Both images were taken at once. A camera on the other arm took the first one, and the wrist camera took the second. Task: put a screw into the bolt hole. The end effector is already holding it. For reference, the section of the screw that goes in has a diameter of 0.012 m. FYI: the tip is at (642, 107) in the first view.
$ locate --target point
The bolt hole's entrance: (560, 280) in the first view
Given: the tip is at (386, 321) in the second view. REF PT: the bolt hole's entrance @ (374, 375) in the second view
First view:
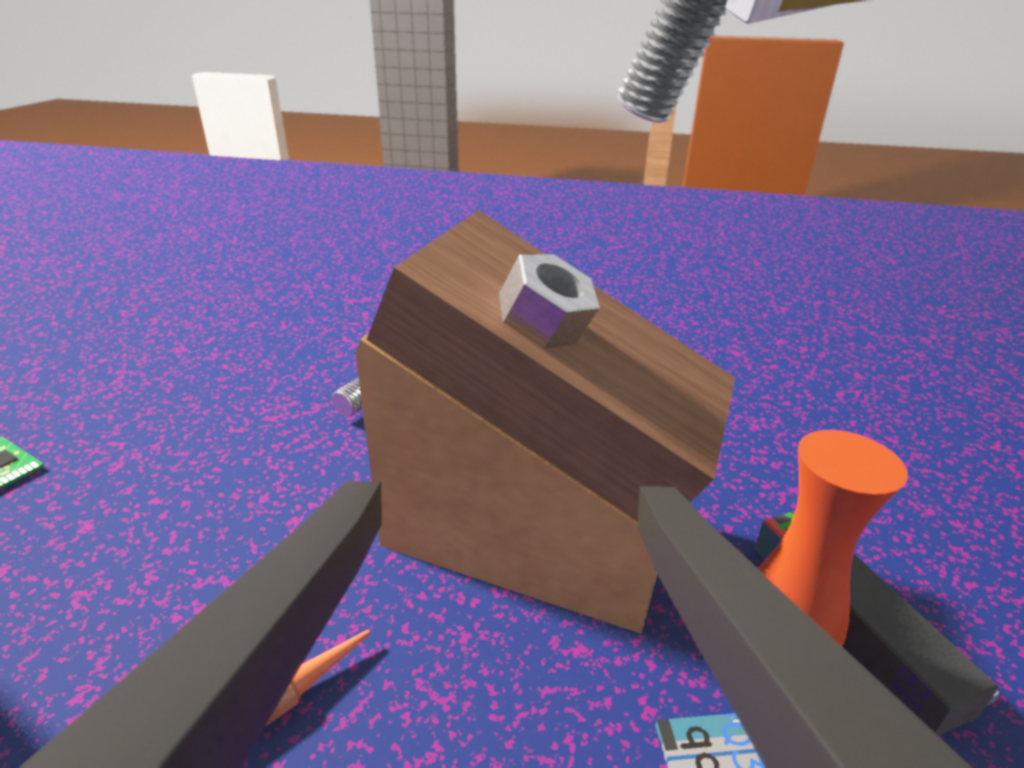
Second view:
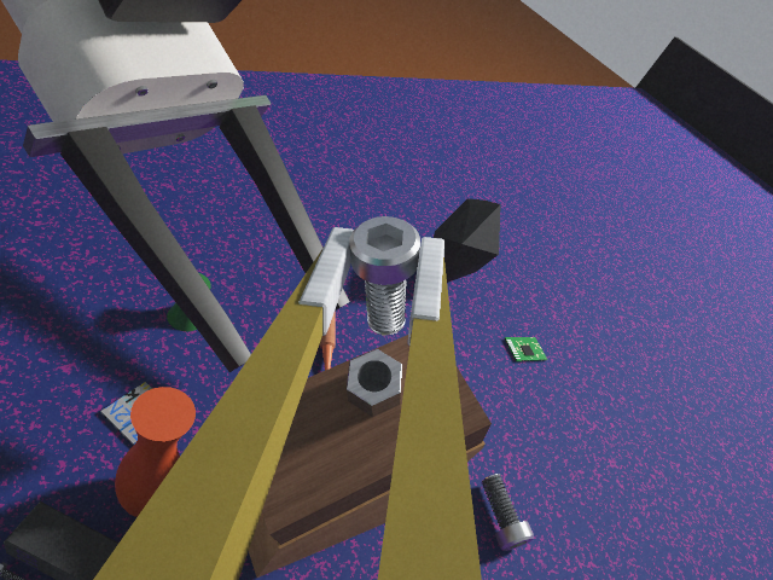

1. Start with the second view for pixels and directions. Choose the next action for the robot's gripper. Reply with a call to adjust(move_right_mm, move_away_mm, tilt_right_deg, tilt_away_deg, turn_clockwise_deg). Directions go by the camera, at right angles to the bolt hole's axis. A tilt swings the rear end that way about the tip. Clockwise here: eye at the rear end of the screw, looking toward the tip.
adjust(-4.2, 0.4, 1, -8, 0)
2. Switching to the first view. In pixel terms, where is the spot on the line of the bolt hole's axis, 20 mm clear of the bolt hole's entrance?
(601, 210)
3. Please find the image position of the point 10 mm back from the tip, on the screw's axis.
(667, 59)
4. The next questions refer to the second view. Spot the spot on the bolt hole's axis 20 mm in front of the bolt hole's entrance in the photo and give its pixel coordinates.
(373, 351)
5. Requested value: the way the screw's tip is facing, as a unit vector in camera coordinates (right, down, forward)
[0.01, 0.66, 0.75]
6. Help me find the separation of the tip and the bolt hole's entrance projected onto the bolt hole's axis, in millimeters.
42
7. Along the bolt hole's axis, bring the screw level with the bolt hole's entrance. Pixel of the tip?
(385, 376)
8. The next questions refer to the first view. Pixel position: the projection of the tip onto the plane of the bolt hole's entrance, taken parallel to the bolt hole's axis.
(550, 269)
